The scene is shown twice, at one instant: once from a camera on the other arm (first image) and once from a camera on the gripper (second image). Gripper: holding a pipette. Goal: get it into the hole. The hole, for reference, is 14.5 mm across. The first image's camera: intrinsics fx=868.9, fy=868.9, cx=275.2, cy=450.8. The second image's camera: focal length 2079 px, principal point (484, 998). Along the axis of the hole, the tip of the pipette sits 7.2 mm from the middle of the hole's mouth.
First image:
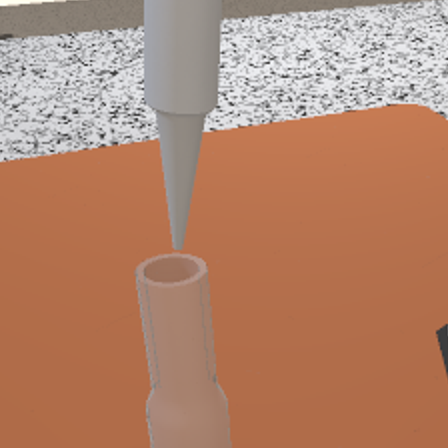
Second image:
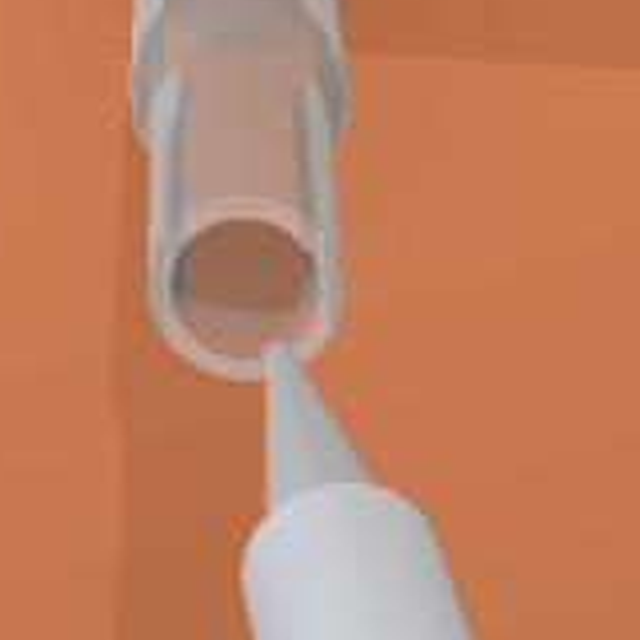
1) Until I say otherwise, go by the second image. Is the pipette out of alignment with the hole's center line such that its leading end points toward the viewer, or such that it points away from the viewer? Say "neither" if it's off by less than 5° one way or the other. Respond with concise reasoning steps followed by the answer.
Leading end at (277, 352)
30 mm back along its center line: (328, 529)
If it were straight, that would be at (287, 531)
The difference has a component of 0.4 px away from the viewer
At about 10.16 px/mm, that's 0.4 / 10.16 = 0.0 mm
Its back end leans asin(0.0 / 30) = 0° that way
=> neither
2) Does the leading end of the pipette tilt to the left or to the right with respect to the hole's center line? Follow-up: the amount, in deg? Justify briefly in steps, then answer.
Leading end at (277, 352)
30 mm back along its center line: (328, 529)
If it were straight, that would be at (287, 531)
The difference has a component of 41.9 px to the right
At about 11.81 px/mm, that's 41.9 / 11.81 = 3.5 mm
Its back end leans asin(3.5 / 30) = 7° that way, so its leading end points to the left
=> Left, 7°
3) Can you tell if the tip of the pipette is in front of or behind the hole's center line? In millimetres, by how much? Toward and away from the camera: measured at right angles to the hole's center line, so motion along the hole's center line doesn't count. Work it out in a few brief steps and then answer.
The second image: leading end at (277, 352), hole at (245, 291)
The first image: leading end at (178, 248), hole at (171, 269)
Let g be the gap along the axis, d the offset away from the second image's camera, and s the offset to the right in the second image
s ≈ 2.7 mm
In the second image it looks 5.4 mm out along the axis: 0.46 g + 0.89 d - 0.01 s = 5.4
In the first image it looks 5.1 mm out along the axis: 0.89 g - 0.44 d - 0.07 s = 5.1
Solving: g = 7.1 mm, d = 2.4 mm
=> Behind, 2.4 mm
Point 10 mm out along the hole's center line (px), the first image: (167, 233)
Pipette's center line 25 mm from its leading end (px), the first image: (180, 150)
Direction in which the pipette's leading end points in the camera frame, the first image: [-0.09, 0.77, 0.63]
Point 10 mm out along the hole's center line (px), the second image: (247, 343)
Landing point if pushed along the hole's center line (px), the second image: (275, 314)
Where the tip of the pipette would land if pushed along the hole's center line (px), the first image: (180, 273)
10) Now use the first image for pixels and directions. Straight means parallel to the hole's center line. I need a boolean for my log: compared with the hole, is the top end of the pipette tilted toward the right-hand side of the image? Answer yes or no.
yes
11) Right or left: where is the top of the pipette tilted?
right
